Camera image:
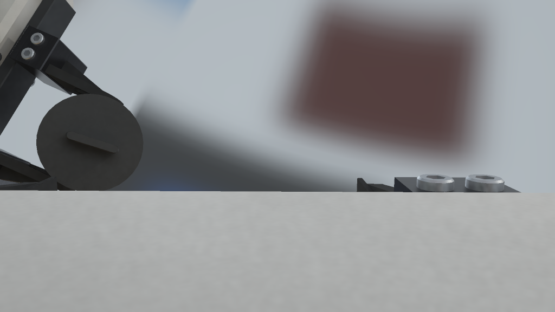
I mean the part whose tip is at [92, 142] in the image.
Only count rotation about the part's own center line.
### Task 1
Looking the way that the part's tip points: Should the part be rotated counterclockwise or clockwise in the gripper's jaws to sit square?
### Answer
counterclockwise

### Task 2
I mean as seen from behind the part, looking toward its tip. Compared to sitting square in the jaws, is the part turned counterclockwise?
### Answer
no

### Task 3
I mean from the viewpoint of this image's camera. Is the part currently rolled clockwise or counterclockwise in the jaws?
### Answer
counterclockwise
